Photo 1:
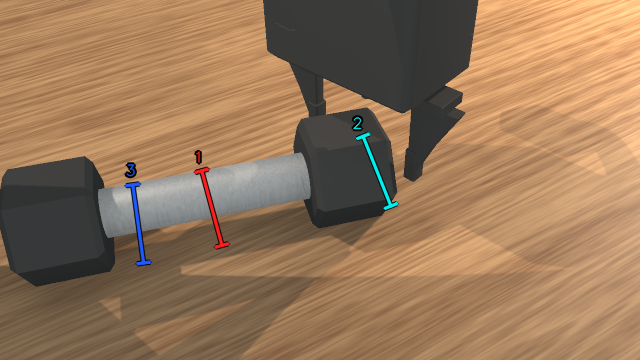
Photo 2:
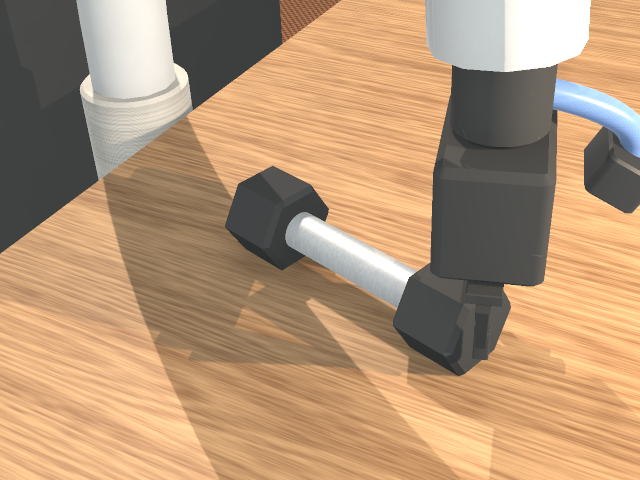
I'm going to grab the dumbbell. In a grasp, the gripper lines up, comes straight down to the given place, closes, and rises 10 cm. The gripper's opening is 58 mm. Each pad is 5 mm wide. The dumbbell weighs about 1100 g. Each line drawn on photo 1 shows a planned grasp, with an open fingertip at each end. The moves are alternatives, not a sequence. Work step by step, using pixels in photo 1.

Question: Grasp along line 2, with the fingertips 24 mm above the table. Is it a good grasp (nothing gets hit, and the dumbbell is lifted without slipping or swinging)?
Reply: Open fingertips: (363, 136) and (390, 206)
Way in: a finger hits the dumbbell at (360, 125).
Answer: No

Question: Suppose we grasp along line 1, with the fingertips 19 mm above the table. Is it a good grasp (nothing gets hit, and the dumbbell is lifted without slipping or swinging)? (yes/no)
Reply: Open fingertips: (201, 170) and (221, 245)
Way in: clear.
The fingers overlap it by 18 mm from their tips.
Width at the pads: 23 mm
Once gripped, the pads press on it head-on.
Weight: about 1100 g
Center of mass: (207, 194), 1 mm horizontally from the middle of where it's gripped
The pads can hold that.
Answer: yes
